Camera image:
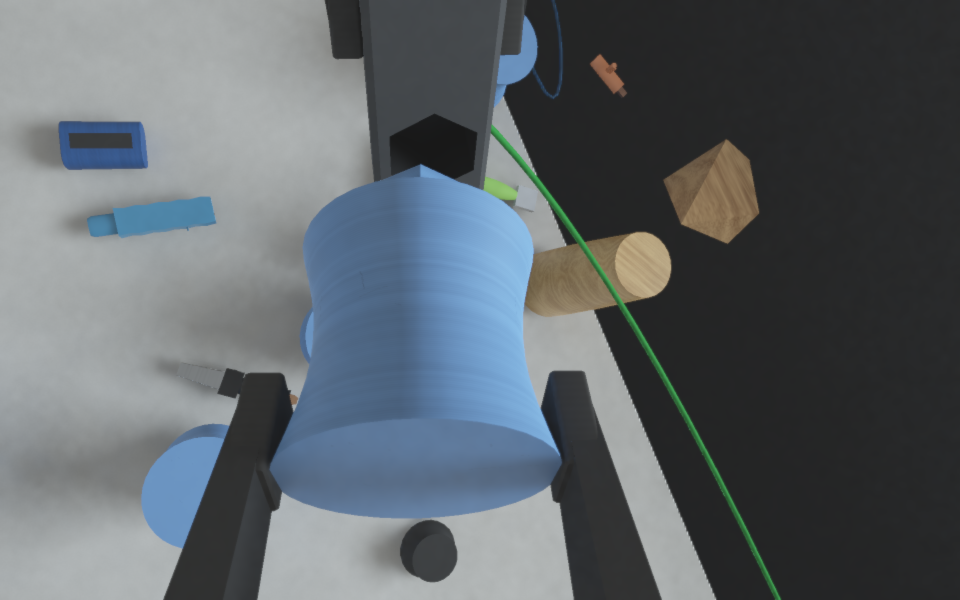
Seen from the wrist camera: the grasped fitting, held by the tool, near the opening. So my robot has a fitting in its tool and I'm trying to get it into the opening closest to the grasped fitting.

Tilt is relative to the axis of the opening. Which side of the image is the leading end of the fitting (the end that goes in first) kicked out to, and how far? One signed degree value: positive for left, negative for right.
-6.5°

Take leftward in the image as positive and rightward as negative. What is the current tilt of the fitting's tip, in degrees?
-6.5°

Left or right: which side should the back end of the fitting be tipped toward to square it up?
Right

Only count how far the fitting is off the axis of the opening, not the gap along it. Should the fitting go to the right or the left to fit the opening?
It should go to the right.

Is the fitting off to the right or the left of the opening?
It's off to the left.

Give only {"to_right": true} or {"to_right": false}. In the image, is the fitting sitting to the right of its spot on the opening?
{"to_right": false}

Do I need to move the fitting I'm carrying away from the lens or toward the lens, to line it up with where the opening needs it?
I need to move it away from the lens.
